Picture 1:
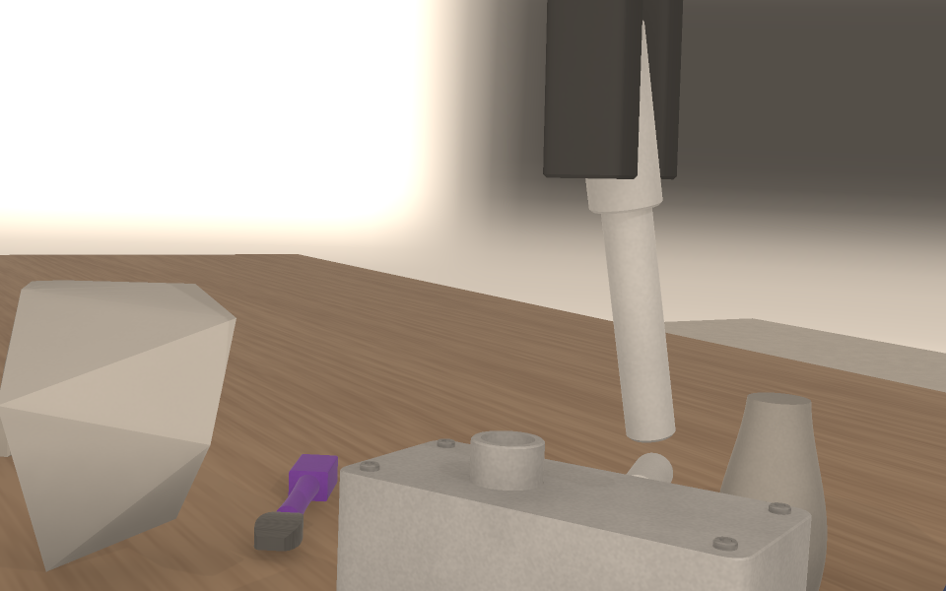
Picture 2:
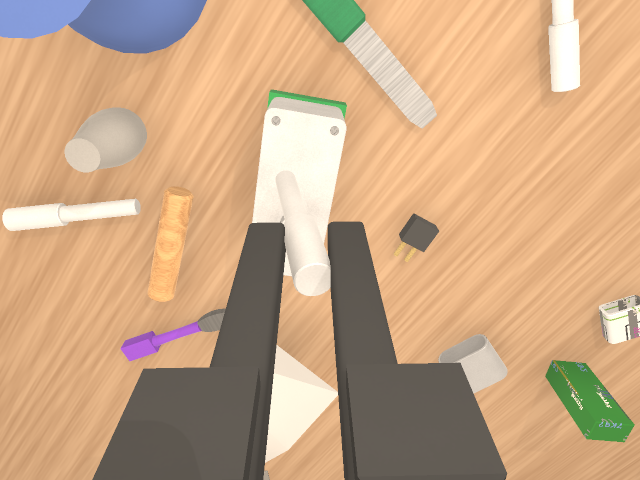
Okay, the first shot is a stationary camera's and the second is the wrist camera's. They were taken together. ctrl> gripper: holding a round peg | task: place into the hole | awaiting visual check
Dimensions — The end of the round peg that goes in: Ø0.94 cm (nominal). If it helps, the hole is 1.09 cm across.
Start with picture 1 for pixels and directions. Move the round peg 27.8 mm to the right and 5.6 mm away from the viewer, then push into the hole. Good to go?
Not yet. That move goes the wrong way. Tilt the round peg's back end 10 deg to the right and 7 deg away from the viewer, pivoting on its tip. Shift the round peg 27.8 mm to the left and 5.6 mm away from the viewer. Then push it straight in.
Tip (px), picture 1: (651, 435)
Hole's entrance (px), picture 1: (508, 438)
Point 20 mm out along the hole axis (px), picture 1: (512, 339)
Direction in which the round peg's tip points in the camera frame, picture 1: [0.14, 0.97, 0.22]
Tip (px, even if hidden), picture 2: (285, 179)
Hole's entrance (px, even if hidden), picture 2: (293, 231)
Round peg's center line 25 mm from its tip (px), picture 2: (292, 204)
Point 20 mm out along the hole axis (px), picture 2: (292, 249)
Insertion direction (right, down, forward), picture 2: [-0.01, -0.43, 0.90]
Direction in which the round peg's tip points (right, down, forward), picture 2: [-0.18, -0.53, 0.83]
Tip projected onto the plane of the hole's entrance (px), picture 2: (285, 176)
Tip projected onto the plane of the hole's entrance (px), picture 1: (650, 454)
